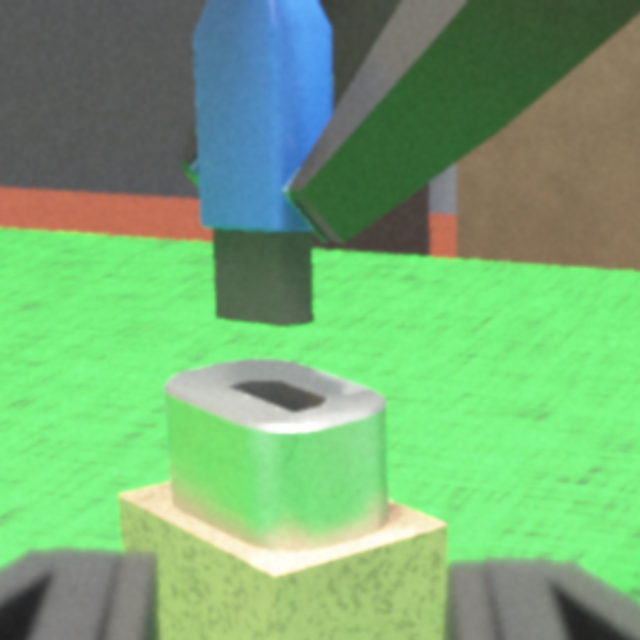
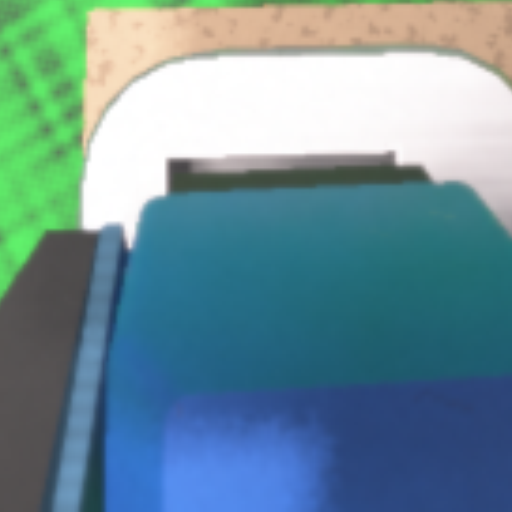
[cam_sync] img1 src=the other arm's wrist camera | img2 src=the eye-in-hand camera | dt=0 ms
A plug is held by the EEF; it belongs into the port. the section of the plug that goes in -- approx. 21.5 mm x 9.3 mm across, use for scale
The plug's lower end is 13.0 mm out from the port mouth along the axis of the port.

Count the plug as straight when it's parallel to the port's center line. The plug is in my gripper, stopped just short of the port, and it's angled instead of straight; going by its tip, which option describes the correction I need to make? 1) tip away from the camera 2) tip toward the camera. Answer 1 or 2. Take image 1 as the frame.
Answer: 1

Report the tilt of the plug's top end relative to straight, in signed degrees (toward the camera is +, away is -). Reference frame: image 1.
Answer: -9°

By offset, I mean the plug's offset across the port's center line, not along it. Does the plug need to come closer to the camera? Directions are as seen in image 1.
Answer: Yes.

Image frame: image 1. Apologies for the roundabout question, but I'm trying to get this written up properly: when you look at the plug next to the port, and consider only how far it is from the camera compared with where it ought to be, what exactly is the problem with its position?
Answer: It's too far from the camera
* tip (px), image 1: (269, 321)
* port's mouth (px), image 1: (281, 394)
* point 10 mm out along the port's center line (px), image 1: (278, 340)
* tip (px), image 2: (298, 223)
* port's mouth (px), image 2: (281, 209)
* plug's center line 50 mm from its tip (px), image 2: (352, 446)
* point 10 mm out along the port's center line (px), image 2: (272, 223)
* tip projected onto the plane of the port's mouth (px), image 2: (308, 205)
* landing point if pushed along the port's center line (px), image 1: (272, 391)
